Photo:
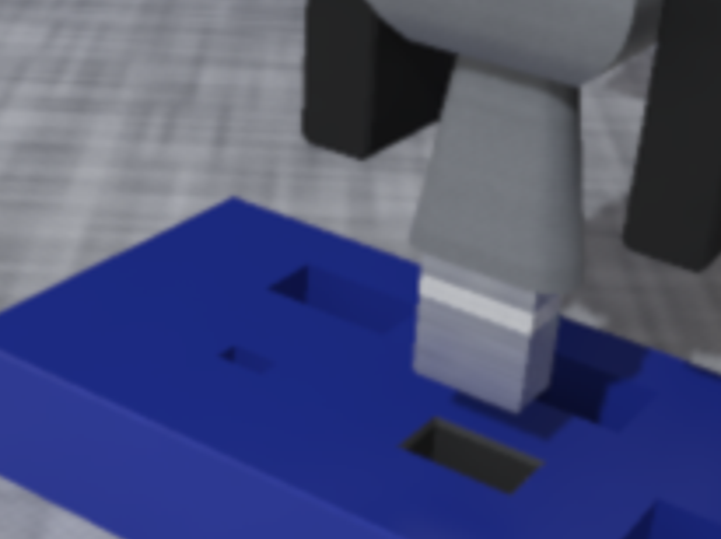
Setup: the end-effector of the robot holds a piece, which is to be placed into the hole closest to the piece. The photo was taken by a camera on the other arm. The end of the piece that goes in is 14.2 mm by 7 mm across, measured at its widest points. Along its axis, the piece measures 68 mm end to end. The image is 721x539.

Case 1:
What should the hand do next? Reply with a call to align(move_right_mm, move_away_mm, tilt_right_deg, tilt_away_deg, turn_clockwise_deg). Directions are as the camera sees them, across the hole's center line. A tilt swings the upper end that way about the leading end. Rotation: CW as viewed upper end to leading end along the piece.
align(0.0, 0.0, 0, 0, 0)

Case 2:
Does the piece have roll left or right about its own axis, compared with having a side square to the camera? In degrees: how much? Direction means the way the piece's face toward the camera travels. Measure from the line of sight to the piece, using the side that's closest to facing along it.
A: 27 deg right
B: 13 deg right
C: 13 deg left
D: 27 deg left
D
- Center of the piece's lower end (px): (480,380)
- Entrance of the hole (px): (471,454)
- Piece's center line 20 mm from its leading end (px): (499,224)
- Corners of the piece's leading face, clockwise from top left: (416,372), (446,350), (544,388), (516,413)
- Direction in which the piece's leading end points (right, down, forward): [-0.08, 0.83, 0.55]

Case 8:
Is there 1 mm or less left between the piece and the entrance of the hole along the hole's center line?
No
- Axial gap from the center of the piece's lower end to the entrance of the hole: 10.5 mm
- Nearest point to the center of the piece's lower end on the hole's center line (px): (480,380)
